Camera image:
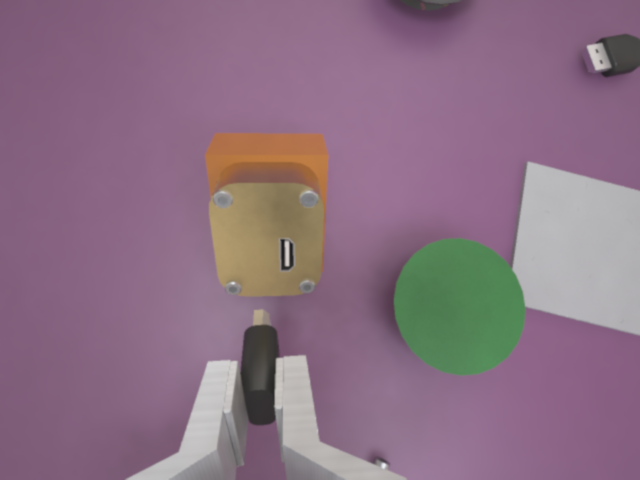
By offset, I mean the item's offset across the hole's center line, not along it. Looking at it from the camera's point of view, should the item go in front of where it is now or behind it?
front
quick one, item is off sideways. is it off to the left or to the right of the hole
to the left
